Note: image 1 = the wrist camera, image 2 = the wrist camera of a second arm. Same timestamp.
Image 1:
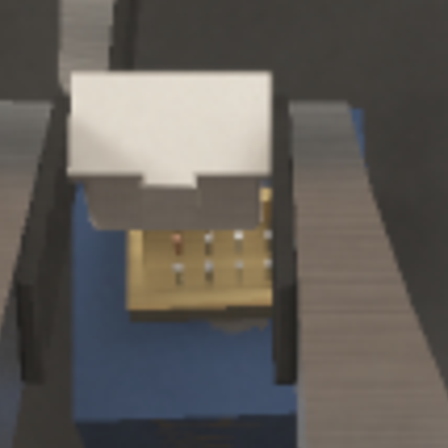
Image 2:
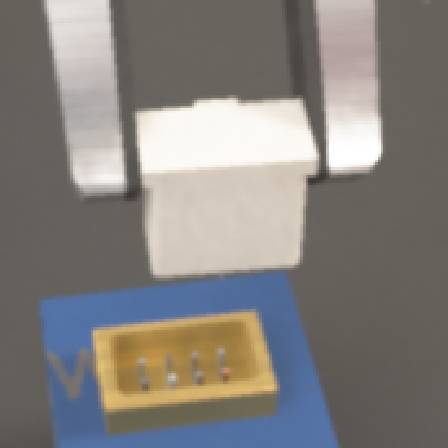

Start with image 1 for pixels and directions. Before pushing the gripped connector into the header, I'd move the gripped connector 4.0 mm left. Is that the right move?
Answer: No. That move goes the wrong way. Twist the gripped connector 2° counterclockwise, as seen from its back end. Shift the gripped connector 4.0 mm right. Then push it straight in.
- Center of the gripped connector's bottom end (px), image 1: (176, 186)
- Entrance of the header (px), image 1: (223, 245)
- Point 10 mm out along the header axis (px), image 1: (221, 209)
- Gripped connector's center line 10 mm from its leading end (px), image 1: (171, 144)
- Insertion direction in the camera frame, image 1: [0.00, 0.47, 0.88]
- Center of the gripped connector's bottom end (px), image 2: (221, 244)
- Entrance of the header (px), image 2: (183, 356)
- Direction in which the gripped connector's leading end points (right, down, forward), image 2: [0.01, 0.68, 0.74]
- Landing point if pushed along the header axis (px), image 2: (218, 352)
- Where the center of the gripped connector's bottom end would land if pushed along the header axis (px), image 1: (182, 247)
